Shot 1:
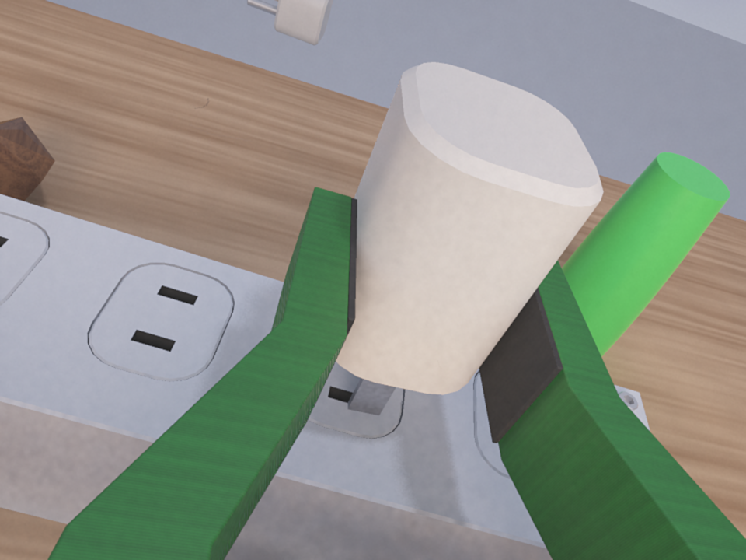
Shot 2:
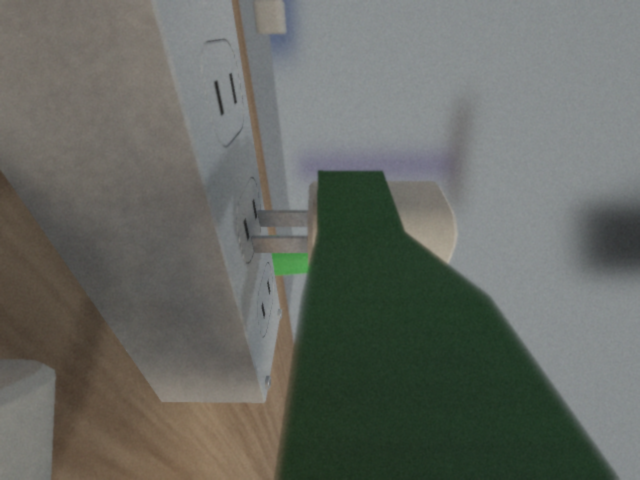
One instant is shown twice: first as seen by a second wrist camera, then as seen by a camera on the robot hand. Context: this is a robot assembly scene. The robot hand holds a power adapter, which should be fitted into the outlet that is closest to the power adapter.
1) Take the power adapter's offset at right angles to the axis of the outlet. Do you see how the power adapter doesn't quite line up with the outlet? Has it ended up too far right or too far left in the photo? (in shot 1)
It's ended up too far right.
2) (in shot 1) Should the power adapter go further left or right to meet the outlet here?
left
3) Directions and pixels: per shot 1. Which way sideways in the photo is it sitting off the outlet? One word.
right
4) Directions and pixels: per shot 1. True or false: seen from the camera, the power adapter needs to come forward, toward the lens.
False
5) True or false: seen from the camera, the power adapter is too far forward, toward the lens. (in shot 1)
True
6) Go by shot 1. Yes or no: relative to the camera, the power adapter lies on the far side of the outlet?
No
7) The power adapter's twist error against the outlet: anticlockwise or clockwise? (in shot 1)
The twist error is anticlockwise.
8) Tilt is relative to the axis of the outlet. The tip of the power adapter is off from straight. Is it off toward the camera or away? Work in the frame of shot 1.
toward
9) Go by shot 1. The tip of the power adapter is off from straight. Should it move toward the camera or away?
away
